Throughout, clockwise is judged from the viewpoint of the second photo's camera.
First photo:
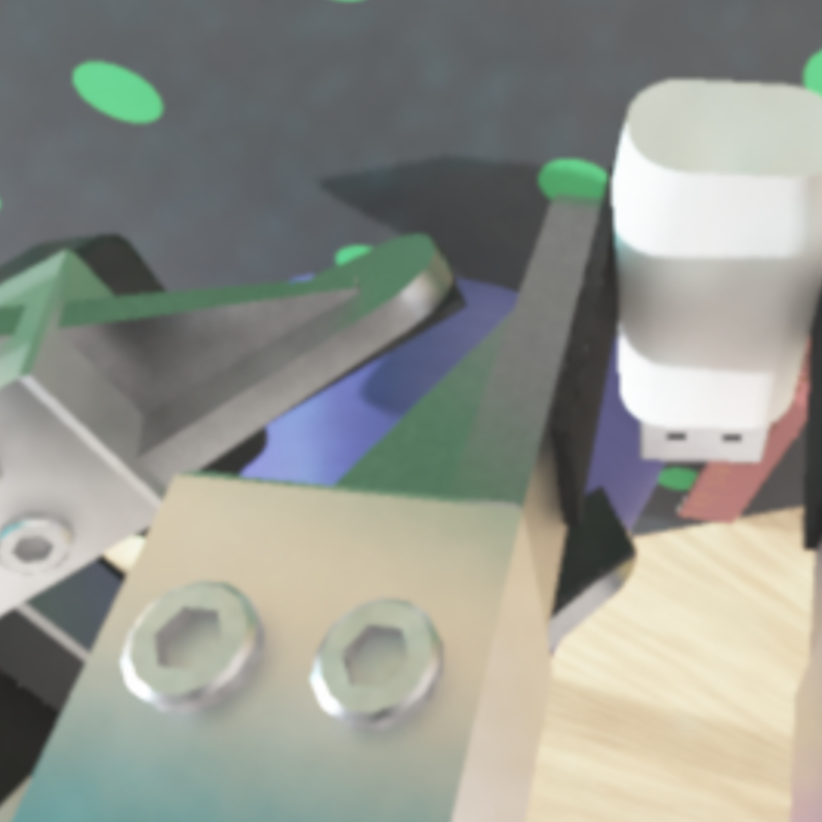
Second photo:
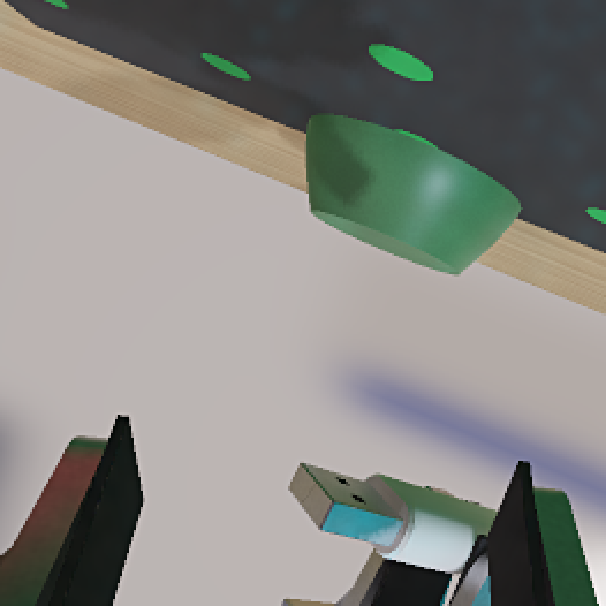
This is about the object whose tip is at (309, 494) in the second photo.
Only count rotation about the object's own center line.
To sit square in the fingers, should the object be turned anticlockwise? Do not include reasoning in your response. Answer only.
Yes
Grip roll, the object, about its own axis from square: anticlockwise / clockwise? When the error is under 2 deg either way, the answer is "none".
Clockwise
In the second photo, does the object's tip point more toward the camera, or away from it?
Toward
